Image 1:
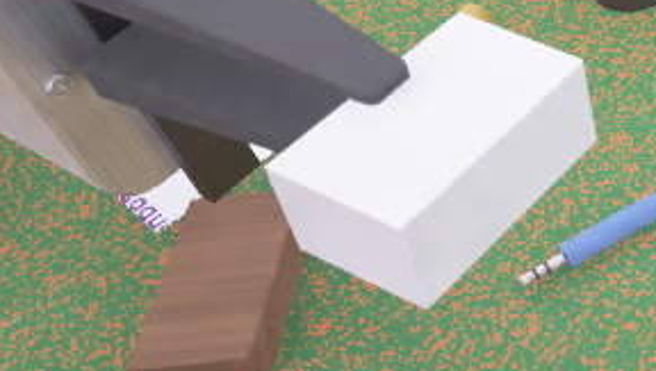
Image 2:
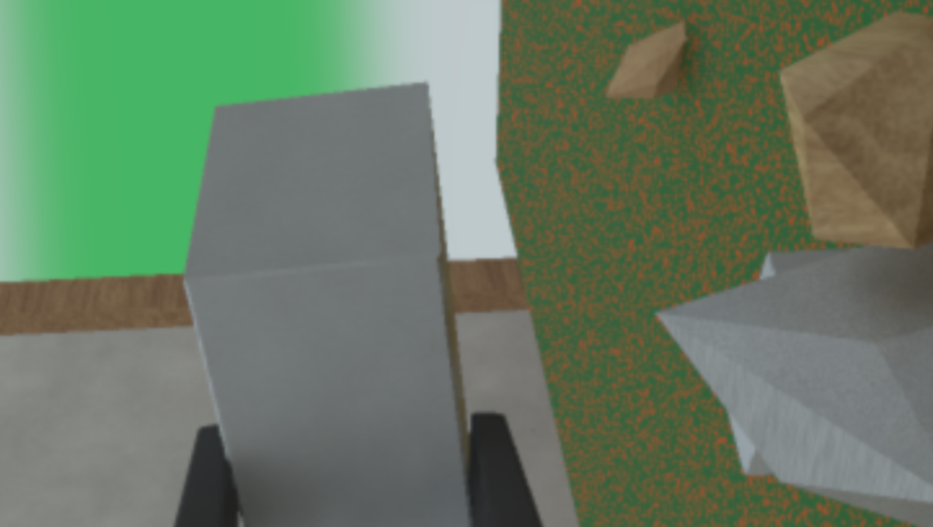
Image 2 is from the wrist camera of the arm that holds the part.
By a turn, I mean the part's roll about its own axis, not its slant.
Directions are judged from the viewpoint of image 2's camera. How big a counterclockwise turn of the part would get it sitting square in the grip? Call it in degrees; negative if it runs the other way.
-6
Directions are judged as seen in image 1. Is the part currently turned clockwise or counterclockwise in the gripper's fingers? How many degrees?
6 degrees clockwise
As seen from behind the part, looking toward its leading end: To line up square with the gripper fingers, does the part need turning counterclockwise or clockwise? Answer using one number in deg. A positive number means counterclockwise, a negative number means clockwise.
-6
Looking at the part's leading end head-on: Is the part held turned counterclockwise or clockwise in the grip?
clockwise
